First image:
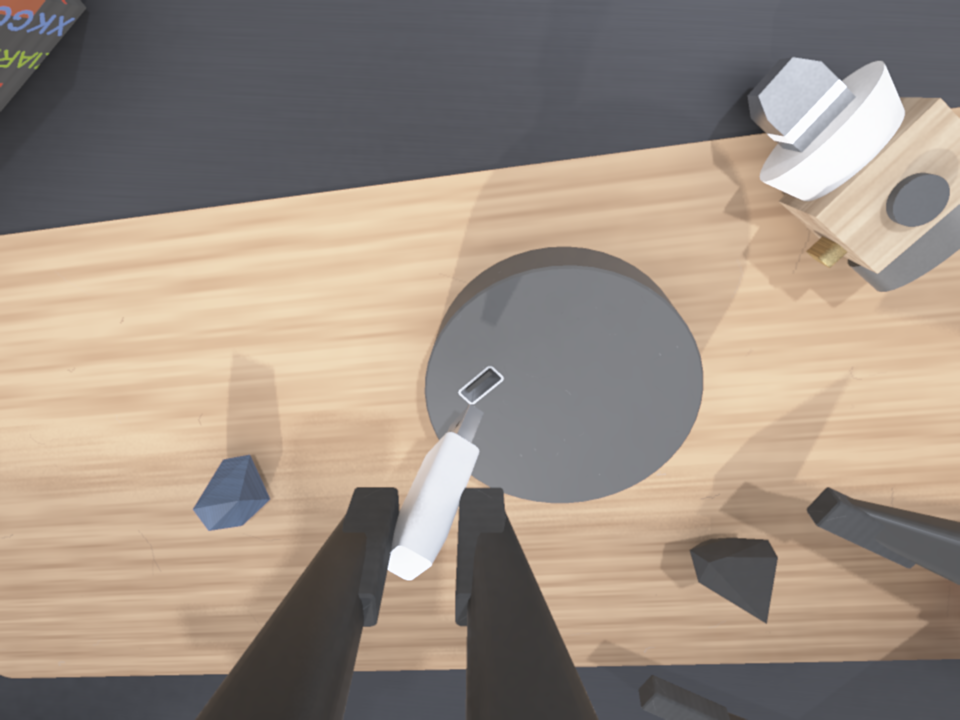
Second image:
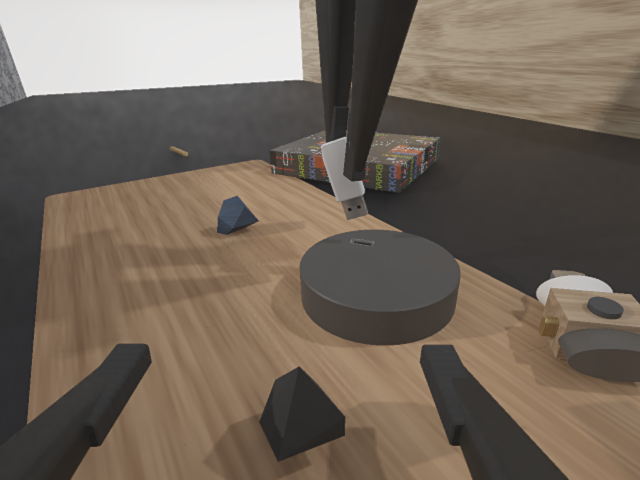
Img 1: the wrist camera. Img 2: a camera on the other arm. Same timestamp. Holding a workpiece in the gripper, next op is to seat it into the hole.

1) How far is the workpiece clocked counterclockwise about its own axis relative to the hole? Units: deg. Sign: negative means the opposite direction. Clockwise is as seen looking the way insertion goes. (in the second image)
+13.3
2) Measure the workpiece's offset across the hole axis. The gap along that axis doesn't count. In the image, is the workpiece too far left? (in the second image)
Yes
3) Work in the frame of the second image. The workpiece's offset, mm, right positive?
-3 mm
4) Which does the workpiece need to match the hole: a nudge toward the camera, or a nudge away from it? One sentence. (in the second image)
It needs a nudge toward the camera.
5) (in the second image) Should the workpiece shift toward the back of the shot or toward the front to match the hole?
Toward the front
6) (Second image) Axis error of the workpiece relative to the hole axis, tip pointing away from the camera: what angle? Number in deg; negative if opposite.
-5.1
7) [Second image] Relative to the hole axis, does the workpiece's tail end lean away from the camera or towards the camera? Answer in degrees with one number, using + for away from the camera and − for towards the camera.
+5.1
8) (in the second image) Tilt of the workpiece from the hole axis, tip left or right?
Right
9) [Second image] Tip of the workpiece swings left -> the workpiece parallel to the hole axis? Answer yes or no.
Yes
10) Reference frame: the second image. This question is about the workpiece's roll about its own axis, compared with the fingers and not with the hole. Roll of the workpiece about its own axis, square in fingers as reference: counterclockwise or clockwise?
Clockwise
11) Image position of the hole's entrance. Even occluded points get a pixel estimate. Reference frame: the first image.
(480, 385)
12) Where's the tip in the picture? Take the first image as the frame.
(466, 418)
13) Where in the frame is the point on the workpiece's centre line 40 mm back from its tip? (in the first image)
(409, 552)
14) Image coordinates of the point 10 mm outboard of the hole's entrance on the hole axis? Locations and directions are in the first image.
(478, 403)
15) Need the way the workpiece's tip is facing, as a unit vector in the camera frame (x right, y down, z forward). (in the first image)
[0.28, -0.62, 0.73]
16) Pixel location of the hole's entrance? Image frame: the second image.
(362, 242)
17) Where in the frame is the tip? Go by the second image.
(357, 216)
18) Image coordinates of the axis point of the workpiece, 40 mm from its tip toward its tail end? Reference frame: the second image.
(335, 146)
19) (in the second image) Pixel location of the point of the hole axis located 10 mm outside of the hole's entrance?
(362, 226)
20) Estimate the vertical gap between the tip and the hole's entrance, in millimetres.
15 mm
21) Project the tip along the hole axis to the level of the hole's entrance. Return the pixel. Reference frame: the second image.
(357, 240)
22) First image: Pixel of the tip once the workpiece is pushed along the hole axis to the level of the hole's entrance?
(471, 389)
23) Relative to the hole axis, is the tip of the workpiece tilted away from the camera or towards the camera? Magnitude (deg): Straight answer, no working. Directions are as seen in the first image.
Towards, 14.8 degrees
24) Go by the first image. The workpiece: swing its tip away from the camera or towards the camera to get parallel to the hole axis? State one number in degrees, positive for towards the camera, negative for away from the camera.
-14.8
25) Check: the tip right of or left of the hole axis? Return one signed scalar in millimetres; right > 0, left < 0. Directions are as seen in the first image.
-3
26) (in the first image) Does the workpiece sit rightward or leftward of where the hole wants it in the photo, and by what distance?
Leftward, 3 mm
